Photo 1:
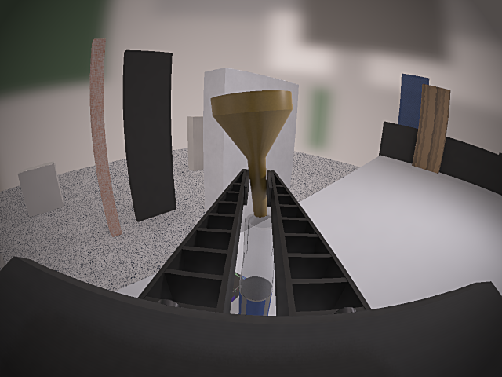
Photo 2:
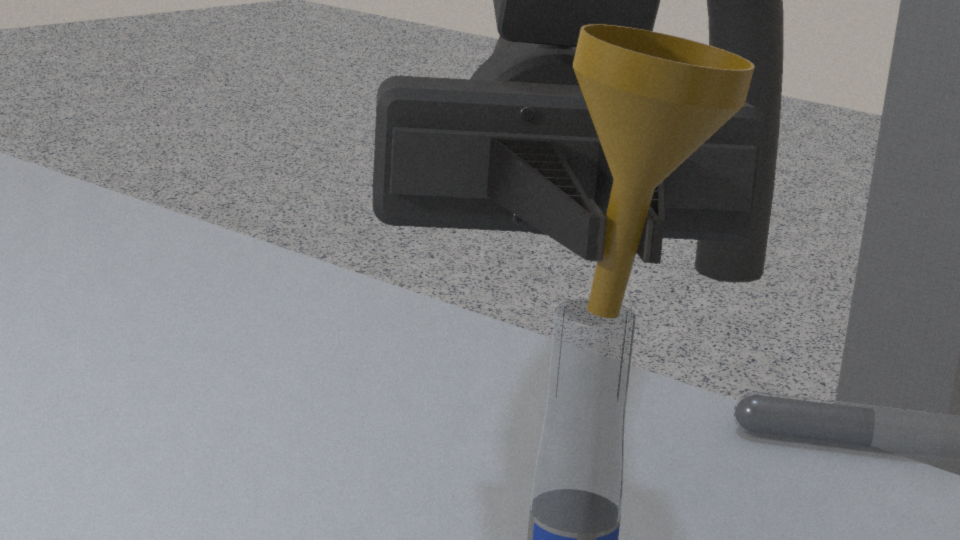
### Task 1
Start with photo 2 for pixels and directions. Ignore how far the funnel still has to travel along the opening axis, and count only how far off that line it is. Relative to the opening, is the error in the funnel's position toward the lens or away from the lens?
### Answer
Toward the lens
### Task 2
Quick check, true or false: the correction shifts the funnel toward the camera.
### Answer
False
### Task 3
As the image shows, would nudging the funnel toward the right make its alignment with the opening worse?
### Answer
Yes
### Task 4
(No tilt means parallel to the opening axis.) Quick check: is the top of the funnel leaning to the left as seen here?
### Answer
No.
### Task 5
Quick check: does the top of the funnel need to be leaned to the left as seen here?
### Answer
Yes.
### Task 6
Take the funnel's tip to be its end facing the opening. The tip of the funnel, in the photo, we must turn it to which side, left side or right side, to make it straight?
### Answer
right
